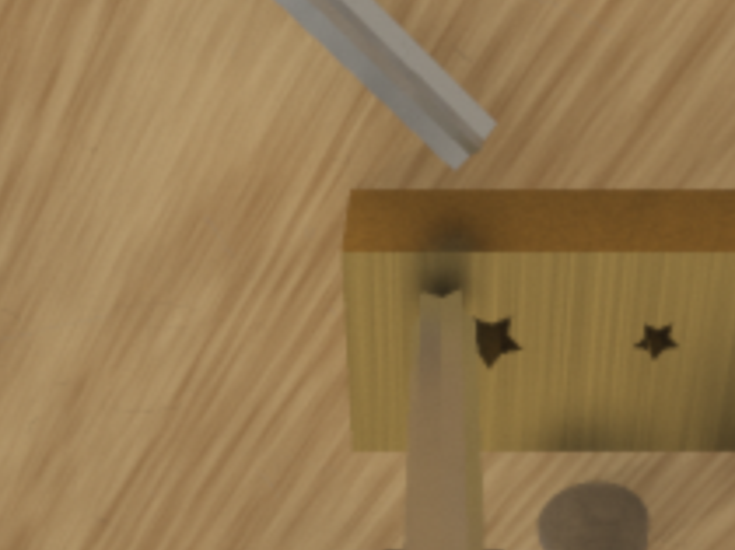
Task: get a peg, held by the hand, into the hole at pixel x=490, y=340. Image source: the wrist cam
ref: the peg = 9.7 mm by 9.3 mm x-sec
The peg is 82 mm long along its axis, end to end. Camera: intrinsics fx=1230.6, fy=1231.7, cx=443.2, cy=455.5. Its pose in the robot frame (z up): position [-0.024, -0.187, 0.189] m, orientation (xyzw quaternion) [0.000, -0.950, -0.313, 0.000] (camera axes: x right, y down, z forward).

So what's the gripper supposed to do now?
Twist the peg 4° clockwise, as seen from its rear end. Shift the peg 7.2 mm right and 6.8 mm to the far side. Then slide it straight in.

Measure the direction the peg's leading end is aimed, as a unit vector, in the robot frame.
[0.00, 0.00, -1.00]

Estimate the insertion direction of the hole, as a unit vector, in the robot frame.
[0.00, 0.00, -1.00]

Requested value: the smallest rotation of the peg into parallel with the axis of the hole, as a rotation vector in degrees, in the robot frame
[0, 0, 0]

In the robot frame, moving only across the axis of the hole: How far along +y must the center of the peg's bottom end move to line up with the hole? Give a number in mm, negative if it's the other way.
6.5

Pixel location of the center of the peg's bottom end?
(443, 314)

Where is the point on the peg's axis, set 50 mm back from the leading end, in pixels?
(443, 524)

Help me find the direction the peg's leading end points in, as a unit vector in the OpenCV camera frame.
[0.00, -0.59, 0.80]

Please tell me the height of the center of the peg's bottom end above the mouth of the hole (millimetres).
3.1 mm

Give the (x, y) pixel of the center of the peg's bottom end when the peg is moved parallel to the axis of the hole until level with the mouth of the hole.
(443, 304)
